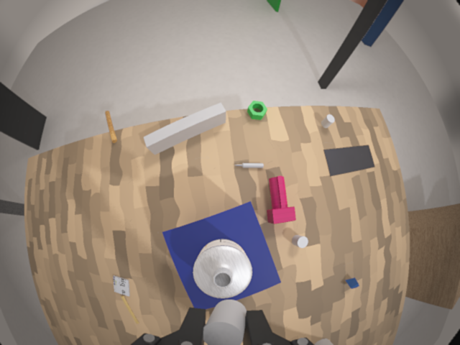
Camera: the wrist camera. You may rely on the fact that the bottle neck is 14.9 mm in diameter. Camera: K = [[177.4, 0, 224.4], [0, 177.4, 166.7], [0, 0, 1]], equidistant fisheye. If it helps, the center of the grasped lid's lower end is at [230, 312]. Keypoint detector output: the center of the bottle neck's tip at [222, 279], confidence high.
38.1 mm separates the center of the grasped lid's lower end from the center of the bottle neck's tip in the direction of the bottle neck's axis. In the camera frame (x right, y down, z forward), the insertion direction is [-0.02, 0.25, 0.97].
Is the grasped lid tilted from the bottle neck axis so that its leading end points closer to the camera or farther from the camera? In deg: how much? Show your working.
If it were straight, the grasped lid would be seen about 33° from end-on
It's seen about 31° from end-on
Its back end leans 33 - 31 = 2° closer to the camera, so its leading end points farther from the camera
Answer: 2 degrees farther

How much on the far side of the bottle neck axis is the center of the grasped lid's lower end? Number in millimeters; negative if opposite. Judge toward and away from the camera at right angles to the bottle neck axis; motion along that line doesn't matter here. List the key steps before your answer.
Leading end at [230, 312], bottle neck at [222, 279]
Gap along the axis ≈ 38.1 mm
Pushed straight on, it lands at [228, 287]
Its miss has a component of 8.3 px farther from the camera
Scale that way ≈ 1.12 px/mm
Offset = 8.3 / 1.12 = 7.4 mm
Answer: +7.4

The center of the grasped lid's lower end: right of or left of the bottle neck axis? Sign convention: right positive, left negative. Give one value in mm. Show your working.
Leading end at [230, 312], bottle neck at [222, 279]
Gap along the axis ≈ 38.1 mm
Pushed straight on, it lands at [228, 287]
Its miss has a component of 5.1 px right
Scale that way ≈ 1.31 px/mm
Offset = 5.1 / 1.31 = 3.9 mm
Answer: +3.9

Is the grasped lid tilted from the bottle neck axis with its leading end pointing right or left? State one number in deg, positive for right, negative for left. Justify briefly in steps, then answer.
Leading end at [230, 312]
20 mm back along its center line: [224, 330]
If it were straight, that would be at [232, 332]
The difference has a component of 7.9 px left
At about 2.11 px/mm, that's 7.9 / 2.11 = 3.7 mm
Its back end leans asin(3.7 / 20) = 11° that way, so its leading end points right
Answer: +11
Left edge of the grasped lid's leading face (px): [214, 311]
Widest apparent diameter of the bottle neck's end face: 20 px
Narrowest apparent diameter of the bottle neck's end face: 17 px
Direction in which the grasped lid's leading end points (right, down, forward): [0.17, 0.29, 0.94]
